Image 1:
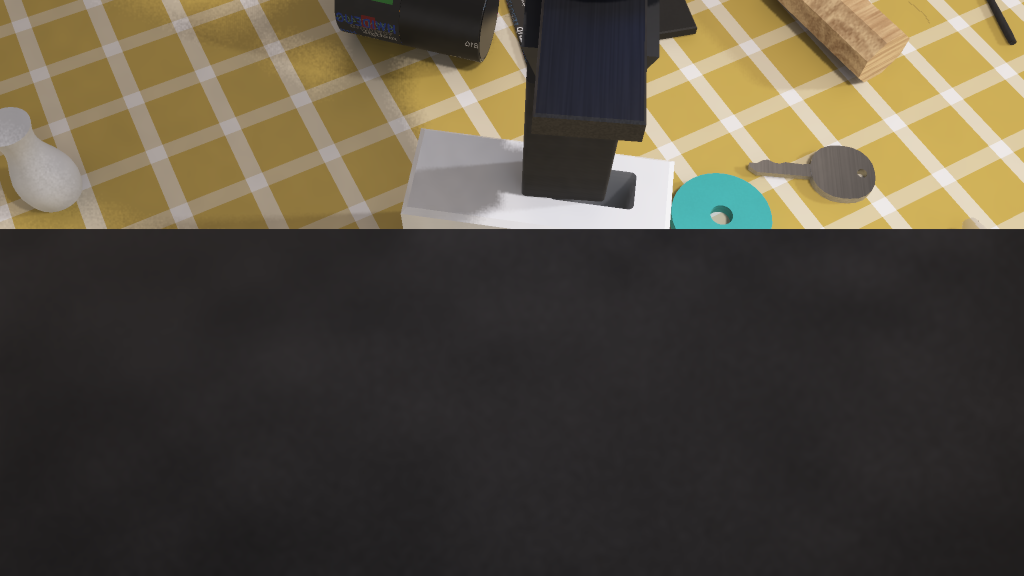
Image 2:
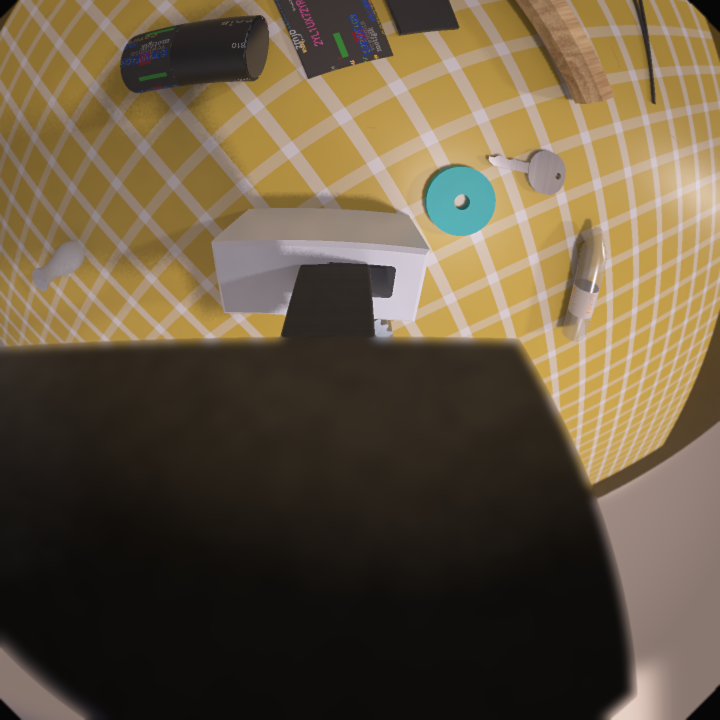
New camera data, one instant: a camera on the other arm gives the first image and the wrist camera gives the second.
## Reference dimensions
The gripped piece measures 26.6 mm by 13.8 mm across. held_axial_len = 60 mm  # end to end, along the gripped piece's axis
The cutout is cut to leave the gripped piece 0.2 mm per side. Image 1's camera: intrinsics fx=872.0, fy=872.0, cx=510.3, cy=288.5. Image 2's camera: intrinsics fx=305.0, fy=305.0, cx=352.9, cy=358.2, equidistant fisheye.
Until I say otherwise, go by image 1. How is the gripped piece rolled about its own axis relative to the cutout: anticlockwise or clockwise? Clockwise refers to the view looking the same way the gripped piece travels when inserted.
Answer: anticlockwise
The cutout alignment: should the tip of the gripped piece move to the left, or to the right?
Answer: right
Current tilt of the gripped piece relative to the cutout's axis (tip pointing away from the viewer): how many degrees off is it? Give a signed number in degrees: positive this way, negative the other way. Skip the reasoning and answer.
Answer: 5
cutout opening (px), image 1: x=593, y=185
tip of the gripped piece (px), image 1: x=564, y=179
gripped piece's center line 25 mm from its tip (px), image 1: x=569, y=138
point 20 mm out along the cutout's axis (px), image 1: x=600, y=148
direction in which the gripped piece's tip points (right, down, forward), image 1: [-0.01, 0.37, 0.93]
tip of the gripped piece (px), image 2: x=335, y=279
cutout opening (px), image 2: x=359, y=280
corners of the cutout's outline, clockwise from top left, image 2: x=325, y=261, x=396, y=266, x=391, y=298, x=324, y=294
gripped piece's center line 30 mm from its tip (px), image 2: x=330, y=331
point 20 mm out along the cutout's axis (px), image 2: x=360, y=307
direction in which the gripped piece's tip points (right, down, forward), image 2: [0.01, -0.73, 0.68]
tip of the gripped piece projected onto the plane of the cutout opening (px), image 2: x=335, y=278
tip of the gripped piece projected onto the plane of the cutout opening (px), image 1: x=563, y=181
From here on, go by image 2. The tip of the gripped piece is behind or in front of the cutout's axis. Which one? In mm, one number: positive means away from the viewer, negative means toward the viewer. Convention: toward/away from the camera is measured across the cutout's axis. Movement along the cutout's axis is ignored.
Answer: -0.5
